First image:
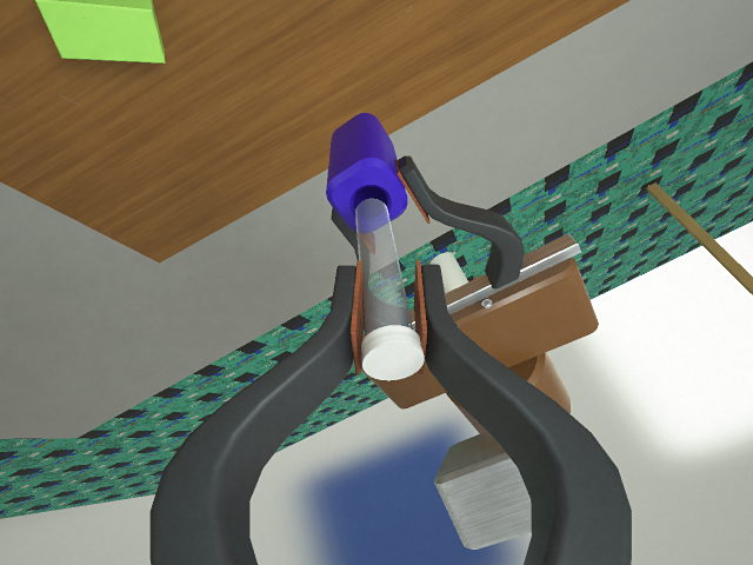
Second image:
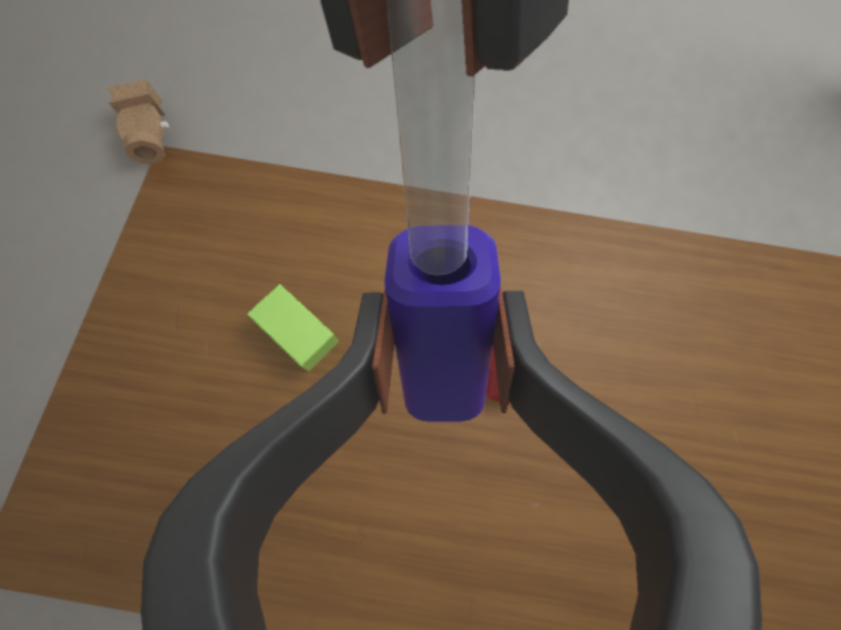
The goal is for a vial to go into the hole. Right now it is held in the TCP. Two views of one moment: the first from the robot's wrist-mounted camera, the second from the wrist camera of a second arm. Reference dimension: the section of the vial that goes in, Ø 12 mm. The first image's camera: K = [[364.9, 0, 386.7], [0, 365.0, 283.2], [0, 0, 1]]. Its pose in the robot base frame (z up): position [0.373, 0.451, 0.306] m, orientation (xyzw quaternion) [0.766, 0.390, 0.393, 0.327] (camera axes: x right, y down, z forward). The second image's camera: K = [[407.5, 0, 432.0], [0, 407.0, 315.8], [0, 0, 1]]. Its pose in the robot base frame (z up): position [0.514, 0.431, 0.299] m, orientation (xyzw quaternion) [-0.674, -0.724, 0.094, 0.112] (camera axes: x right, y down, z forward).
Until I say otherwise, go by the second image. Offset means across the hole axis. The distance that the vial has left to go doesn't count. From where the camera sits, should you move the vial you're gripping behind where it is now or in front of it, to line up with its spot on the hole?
Behind
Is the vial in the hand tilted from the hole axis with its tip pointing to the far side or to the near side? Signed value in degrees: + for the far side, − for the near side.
2
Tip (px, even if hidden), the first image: [371, 211]
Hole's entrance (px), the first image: [370, 204]
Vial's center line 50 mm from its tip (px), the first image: [385, 310]
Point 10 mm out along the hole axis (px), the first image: [372, 217]
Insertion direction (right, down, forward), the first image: [-0.08, -0.64, 0.76]
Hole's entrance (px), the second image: [442, 260]
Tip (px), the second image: [438, 256]
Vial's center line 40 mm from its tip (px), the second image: [433, 46]
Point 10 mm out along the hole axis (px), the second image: [441, 224]
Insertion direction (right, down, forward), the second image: [0.03, 0.65, 0.76]
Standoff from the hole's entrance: 2.6 mm
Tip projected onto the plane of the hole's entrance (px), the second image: [438, 265]
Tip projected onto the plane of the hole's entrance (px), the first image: [371, 208]
